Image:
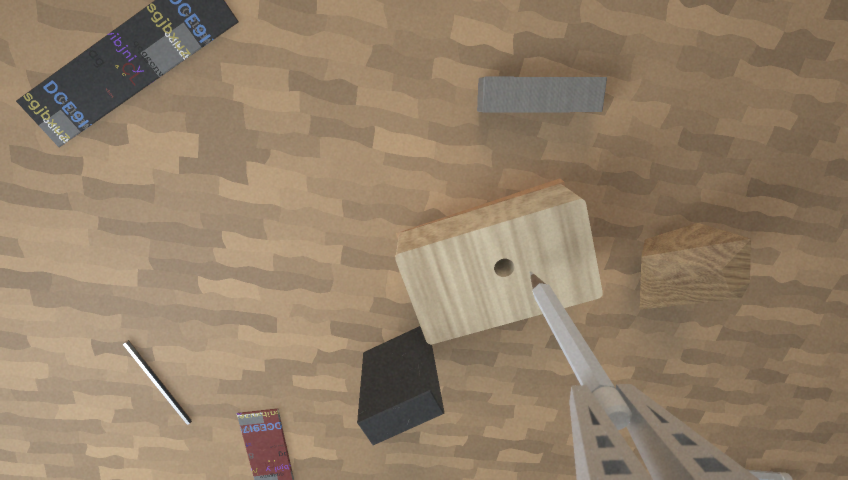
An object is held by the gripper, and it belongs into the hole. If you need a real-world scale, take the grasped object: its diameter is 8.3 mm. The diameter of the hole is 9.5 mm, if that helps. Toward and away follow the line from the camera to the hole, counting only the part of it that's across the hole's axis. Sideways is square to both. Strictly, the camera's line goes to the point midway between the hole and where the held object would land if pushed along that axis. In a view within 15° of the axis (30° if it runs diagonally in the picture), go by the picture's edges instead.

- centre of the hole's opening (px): (504, 267)
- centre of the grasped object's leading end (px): (530, 272)
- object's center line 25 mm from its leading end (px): (546, 298)
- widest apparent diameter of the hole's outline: 20 px
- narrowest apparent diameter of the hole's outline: 18 px
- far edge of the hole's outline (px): (508, 275)
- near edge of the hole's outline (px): (499, 259)
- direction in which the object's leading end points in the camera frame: [-0.01, -0.35, 0.93]
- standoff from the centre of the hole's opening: 5 mm
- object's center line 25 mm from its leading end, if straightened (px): (546, 298)
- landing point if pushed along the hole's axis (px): (527, 267)
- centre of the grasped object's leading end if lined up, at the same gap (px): (506, 272)
